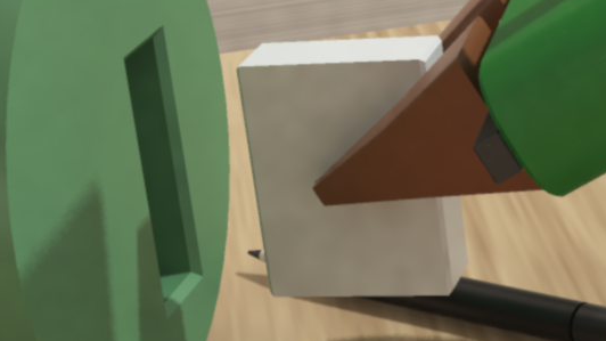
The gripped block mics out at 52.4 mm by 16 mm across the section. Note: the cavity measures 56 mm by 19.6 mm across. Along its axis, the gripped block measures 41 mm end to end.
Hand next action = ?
It's lined up and straight, so slide it straight in.
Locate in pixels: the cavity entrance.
(165, 171)
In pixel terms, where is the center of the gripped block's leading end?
(263, 170)
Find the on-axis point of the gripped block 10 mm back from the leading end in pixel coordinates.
(307, 169)
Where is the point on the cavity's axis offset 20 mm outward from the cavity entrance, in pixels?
(251, 169)
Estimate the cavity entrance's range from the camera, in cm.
48.4 cm
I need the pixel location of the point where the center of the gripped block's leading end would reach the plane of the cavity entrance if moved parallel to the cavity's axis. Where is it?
(165, 172)
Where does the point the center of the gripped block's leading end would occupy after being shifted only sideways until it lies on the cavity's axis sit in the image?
(263, 169)
